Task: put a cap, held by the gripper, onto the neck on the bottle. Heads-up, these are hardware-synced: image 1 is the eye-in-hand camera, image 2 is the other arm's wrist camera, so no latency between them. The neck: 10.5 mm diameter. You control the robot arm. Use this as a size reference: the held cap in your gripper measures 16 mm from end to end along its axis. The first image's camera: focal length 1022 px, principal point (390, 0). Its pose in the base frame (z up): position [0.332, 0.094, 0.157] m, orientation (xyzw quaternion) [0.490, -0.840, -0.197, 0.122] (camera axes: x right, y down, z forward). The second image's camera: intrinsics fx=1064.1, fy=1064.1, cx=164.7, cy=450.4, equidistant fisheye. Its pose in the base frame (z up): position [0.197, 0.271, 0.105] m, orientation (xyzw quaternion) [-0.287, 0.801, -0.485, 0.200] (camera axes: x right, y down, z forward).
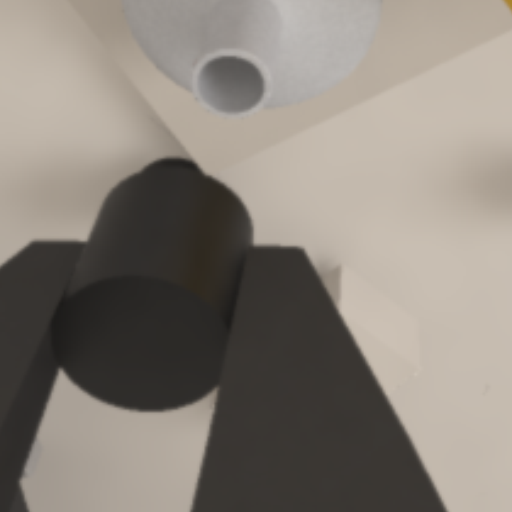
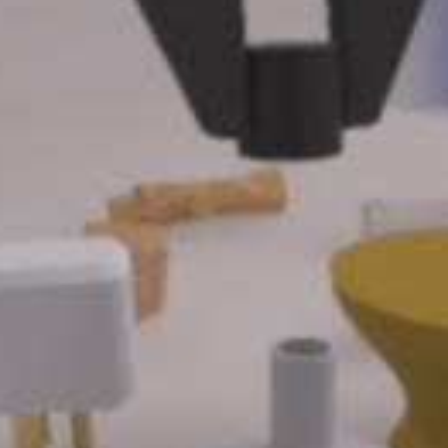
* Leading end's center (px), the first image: (176, 229)
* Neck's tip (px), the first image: (230, 85)
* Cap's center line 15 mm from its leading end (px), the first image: (144, 338)
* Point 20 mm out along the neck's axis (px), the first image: (207, 181)
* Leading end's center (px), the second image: (290, 153)
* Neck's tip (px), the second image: (303, 347)
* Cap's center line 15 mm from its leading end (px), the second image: (286, 50)
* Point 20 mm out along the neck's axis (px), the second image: (304, 221)
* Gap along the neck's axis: 30 mm
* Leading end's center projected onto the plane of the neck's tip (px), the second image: (290, 345)
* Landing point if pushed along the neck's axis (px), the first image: (218, 74)

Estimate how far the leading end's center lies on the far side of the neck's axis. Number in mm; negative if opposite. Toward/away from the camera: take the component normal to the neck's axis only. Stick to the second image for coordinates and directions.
1

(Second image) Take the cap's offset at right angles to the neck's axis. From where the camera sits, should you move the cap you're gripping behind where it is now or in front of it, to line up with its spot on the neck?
In front

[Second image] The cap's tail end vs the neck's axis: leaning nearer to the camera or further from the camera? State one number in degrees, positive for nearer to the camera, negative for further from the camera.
-1
